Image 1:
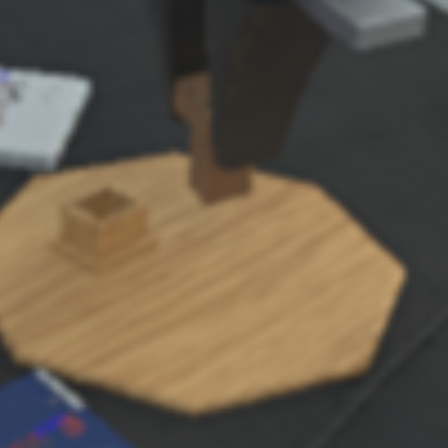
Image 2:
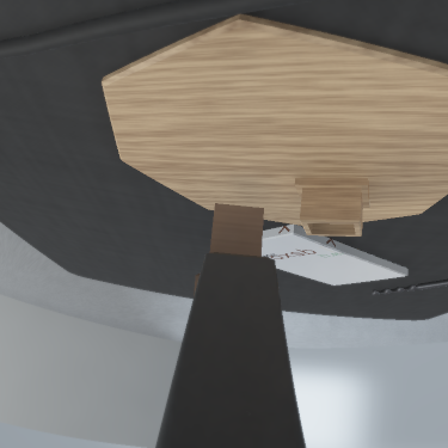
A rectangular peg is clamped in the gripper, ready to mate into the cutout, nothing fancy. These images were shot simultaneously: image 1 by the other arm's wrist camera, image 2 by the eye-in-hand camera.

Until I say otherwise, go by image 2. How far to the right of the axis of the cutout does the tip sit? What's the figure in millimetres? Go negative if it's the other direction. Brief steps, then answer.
Tip at (238, 213), cutout at (331, 229)
Gap along the axis ≈ 1.9 mm
Pushed straight in, it lands at (239, 206)
Its miss has a component of 94.3 px to the left
Scale that way ≈ 3.53 px/mm
Offset = 94.3 / 3.53 = 26.7 mm
So: -26.7

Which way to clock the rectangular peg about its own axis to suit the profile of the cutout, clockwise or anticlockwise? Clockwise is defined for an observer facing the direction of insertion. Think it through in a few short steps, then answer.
Across its tip, its midline runs from (215, 210) to (262, 215)
Matched to the cutout, that would run from (216, 213) to (261, 212)
So it's rolled about 18° clockwise
So: anticlockwise

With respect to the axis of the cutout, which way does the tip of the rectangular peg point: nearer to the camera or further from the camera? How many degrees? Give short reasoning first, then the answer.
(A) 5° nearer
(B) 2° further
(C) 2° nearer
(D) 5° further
Tip at (238, 213)
10 mm back along its center line: (235, 247)
If it were straight, that would be at (233, 248)
The difference has a component of 0.9 px nearer to the camera
At about 1.05 px/mm, that's 0.9 / 1.05 = 0.9 mm
Its back end leans asin(0.9 / 10) = 5° that way, so its tip points further from the camera
So: D

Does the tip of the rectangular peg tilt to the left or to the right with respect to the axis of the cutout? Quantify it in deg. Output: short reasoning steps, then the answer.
Tip at (238, 213)
10 mm back along its center line: (235, 247)
If it were straight, that would be at (233, 248)
The difference has a component of 2.5 px to the right
At about 3.78 px/mm, that's 2.5 / 3.78 = 0.7 mm
Its back end leans asin(0.7 / 10) = 4° that way, so its tip points to the left
So: left, 4°

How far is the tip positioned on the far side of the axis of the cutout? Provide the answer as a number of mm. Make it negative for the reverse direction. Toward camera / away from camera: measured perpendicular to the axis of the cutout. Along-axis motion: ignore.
-11.1

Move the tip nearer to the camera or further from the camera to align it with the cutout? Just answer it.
further

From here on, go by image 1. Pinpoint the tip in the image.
(219, 190)

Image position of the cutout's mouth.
(104, 203)

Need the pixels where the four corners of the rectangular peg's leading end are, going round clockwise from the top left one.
(187, 186), (232, 173), (251, 194), (206, 207)

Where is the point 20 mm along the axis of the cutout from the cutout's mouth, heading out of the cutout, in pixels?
(107, 131)

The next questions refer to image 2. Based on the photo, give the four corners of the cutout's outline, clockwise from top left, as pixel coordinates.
(306, 223), (353, 224), (355, 234), (311, 234)

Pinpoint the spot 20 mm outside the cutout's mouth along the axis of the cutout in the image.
(327, 295)

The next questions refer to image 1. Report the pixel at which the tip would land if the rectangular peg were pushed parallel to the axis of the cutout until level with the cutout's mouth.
(218, 196)

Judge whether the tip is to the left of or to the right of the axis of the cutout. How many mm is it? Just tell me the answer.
right, 28.1 mm
